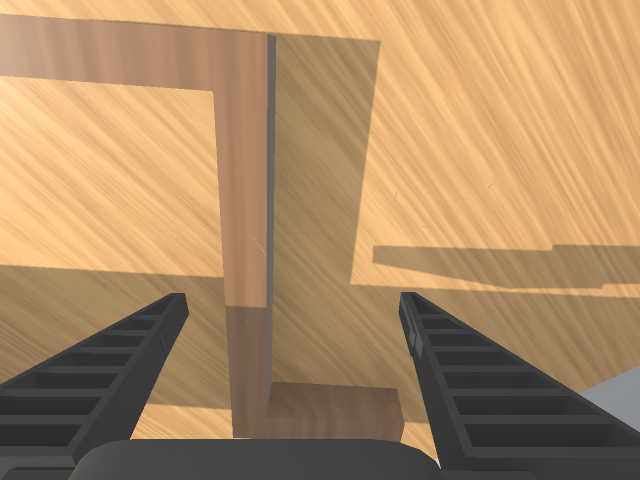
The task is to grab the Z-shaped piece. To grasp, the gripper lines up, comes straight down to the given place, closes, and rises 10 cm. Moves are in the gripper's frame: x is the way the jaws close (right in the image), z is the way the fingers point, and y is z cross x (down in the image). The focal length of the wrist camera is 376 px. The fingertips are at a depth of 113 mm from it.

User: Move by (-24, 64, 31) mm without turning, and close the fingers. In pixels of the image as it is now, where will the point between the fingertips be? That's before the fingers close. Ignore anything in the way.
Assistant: (252, 377)

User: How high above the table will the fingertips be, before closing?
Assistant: 10 mm

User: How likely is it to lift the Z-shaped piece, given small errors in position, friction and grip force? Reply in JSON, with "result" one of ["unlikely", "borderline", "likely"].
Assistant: {"result": "likely"}
